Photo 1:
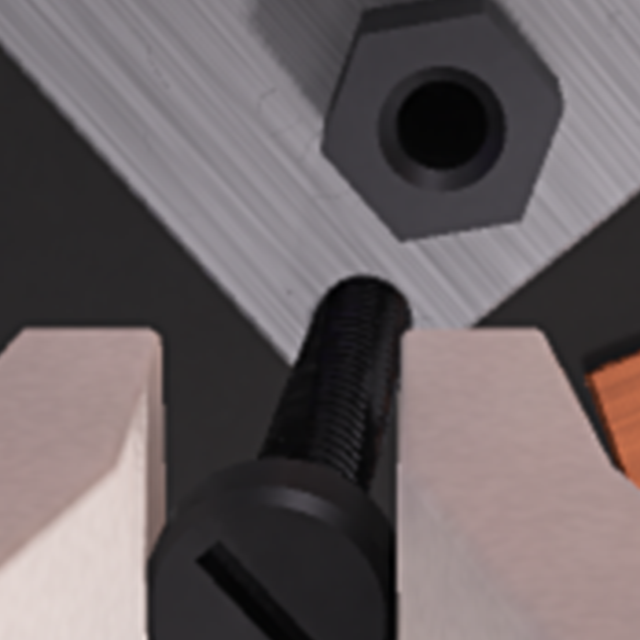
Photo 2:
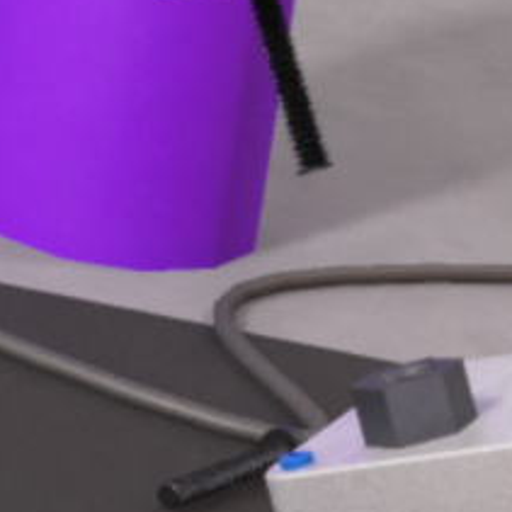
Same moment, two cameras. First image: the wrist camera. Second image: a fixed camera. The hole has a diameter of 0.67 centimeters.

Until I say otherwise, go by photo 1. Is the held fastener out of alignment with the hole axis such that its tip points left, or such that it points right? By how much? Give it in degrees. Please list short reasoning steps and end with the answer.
Tip at (364, 319)
30 mm back along its center line: (304, 504)
If it were straight, that would be at (351, 507)
The difference has a component of 47.2 px left
At about 20.82 px/mm, that's 47.2 / 20.82 = 2.3 mm
Its rear end leans asin(2.3 / 30) = 4° that way, so its tip points right
=> Right, 4 degrees
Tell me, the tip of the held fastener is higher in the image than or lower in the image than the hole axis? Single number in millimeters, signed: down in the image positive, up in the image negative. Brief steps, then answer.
Tip at (364, 319), hole at (441, 129)
Gap along the axis ≈ 33.7 mm
Pushed straight in, it lands at (375, 178)
Its miss has a component of 49.3 px down in the image
Scale that way ≈ 13.55 px/mm
Offset = 49.3 / 13.55 = 3.6 mm
=> 3.6
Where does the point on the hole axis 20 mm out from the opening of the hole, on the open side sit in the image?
(444, 201)
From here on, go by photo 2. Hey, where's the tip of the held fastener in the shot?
(315, 170)
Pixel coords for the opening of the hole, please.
(406, 373)
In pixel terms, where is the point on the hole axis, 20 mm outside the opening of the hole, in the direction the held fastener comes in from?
(372, 249)
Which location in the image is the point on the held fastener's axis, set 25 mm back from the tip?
(269, 15)
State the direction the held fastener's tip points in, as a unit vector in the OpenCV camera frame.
[0.29, 0.96, 0.03]
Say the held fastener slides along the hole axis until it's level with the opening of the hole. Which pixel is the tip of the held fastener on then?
(371, 378)
